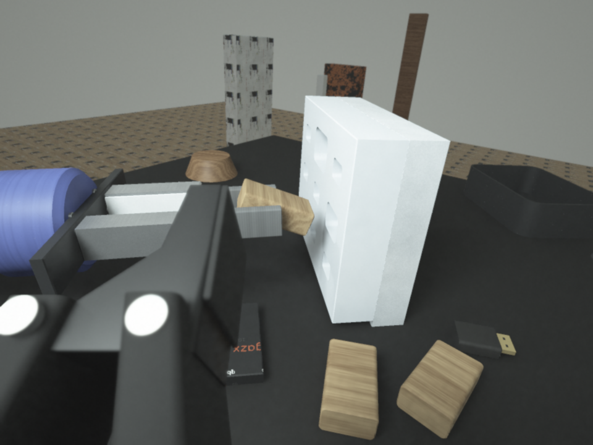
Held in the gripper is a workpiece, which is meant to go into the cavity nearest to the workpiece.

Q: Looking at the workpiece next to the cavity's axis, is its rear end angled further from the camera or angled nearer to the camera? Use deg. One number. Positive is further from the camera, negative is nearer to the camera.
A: -7.9
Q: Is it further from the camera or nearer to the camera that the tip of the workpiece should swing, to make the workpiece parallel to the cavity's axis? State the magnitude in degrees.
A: 7.9 degrees nearer
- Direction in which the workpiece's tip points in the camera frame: [0.92, 0.29, 0.28]
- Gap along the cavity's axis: 14.8 mm
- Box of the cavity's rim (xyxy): [324, 199, 338, 245]
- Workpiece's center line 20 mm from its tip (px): x=278, y=208
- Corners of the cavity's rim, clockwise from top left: x=327, y=199, x=338, y=219, x=335, y=245, x=324, y=224
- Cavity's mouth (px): x=331, y=222
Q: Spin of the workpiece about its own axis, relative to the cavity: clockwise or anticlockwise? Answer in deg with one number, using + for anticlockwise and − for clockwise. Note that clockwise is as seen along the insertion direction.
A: 0.0
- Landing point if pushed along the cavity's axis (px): x=329, y=217
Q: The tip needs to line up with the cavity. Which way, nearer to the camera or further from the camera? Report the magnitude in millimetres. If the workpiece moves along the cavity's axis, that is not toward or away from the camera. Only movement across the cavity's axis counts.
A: Hard to tell from this view: somewhere between 12.0 mm nearer and 1.0 mm nearer. A closer look or another angle would help.
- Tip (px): x=307, y=217
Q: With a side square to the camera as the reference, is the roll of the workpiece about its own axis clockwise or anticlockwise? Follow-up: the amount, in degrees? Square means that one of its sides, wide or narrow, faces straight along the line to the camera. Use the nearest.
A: 21.9 degrees clockwise
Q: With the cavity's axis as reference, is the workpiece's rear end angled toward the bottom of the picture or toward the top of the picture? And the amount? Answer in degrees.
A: 17.6 degrees up
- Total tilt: 19.2 degrees
